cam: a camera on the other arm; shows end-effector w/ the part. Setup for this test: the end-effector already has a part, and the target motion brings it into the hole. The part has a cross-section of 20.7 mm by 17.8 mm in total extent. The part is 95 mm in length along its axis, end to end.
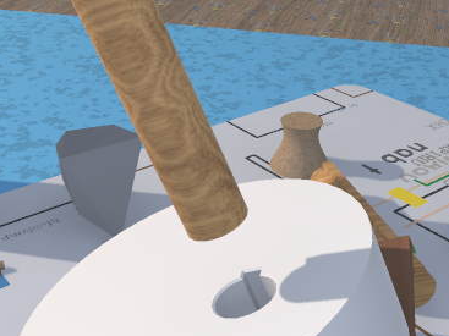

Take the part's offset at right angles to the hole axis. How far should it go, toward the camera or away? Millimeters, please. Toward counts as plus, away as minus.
+1 mm
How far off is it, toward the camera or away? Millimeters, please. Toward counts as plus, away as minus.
-1 mm
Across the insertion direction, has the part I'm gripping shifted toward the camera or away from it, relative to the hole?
It has shifted away from the camera.
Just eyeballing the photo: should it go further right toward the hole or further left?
It should go further left.
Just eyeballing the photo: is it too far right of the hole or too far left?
It's too far right.
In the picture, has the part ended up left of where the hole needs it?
No
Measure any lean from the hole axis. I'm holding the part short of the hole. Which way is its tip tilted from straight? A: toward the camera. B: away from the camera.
B
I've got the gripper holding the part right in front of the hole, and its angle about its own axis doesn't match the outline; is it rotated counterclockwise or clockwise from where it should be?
It's rotated 4° counterclockwise from where it should be.
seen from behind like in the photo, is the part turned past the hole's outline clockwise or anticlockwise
anticlockwise
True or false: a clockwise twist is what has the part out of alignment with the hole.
False
